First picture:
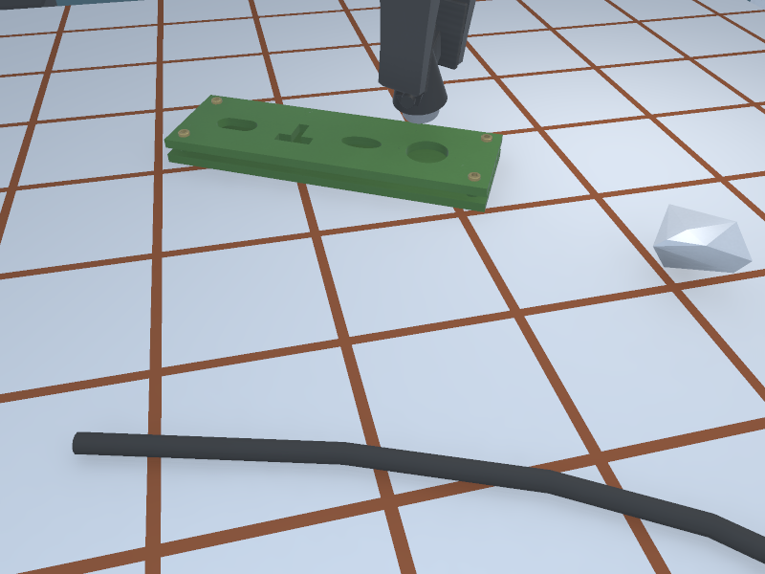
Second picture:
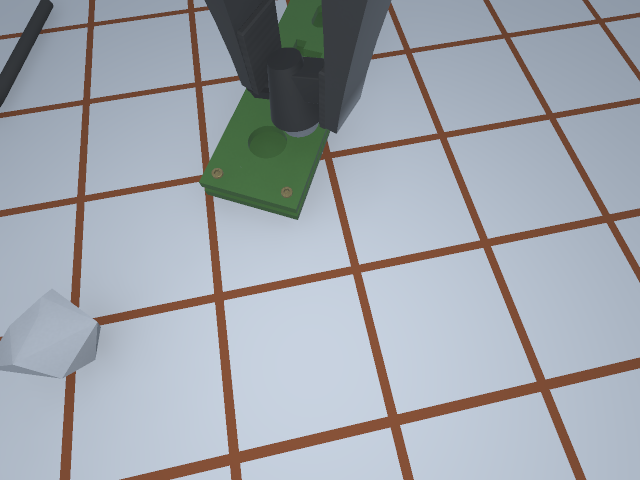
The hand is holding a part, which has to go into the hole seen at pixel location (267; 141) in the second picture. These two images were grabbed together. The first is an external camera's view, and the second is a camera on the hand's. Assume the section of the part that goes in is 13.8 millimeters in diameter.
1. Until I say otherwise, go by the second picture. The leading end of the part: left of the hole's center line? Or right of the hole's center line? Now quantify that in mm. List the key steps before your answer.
Leading end at (301, 124), hole at (267, 141)
Gap along the axis ≈ 8.4 mm
Pushed straight in, it lands at (302, 138)
Its miss has a component of 35.2 px right
Scale that way ≈ 2.49 px/mm
Offset = 35.2 / 2.49 = 14.1 mm
Answer: right, 14.1 mm

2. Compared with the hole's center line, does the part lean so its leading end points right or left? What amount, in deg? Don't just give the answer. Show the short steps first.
Leading end at (301, 124)
20 mm back along its center line: (289, 77)
If it were straight, that would be at (297, 82)
The difference has a component of 7.3 px left
At about 3.08 px/mm, that's 7.3 / 3.08 = 2.4 mm
Its rear end leans asin(2.4 / 20) = 7° that way, so its leading end points right
Answer: right, 7 degrees

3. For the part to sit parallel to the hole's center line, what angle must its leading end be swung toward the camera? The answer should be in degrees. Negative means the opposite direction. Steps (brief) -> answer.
If it were straight, the part would be seen about 40° from end-on
It's seen about 48° from end-on
Its rear end leans 48 - 40 = 8° away from the camera, so its leading end points toward the camera
Answer: -8
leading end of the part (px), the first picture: (420, 113)
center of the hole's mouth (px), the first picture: (427, 151)
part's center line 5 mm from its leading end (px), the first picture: (420, 101)
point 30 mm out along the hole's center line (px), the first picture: (431, 73)
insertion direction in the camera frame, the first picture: [-0.01, 0.75, 0.66]
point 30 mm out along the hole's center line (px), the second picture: (252, 82)
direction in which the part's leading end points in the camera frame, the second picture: [0.14, 0.45, 0.88]
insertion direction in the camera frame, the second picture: [0.00, 0.35, 0.94]
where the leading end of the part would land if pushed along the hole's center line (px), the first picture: (419, 133)
